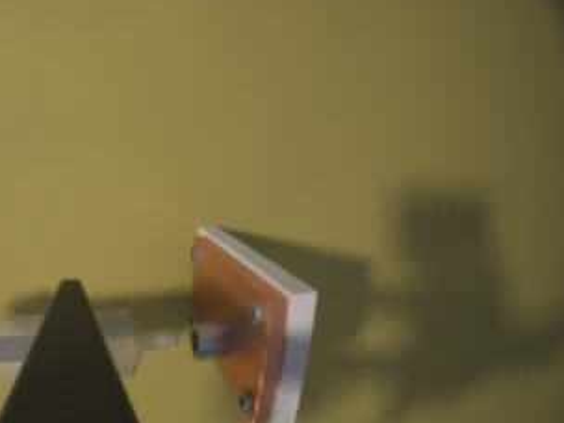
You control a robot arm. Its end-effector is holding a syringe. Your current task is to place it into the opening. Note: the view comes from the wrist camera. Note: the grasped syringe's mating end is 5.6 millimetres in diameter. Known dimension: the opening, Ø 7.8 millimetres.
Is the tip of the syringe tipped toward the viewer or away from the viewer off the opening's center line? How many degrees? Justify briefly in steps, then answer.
If it were straight, the syringe would be seen about 78° from end-on
It's seen about 80° from end-on
Its rear end leans 80 - 78 = 2° away from the viewer, so its tip points toward the viewer
Answer: Toward, 2°
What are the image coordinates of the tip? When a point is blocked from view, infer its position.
(176, 338)
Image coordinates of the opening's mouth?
(194, 342)
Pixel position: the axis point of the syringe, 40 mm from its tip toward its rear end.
(34, 348)
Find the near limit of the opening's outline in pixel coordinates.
(198, 342)
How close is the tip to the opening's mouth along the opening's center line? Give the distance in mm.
7.6 mm
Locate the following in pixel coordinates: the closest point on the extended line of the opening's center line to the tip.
(170, 344)
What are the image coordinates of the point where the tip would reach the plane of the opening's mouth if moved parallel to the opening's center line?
(201, 335)
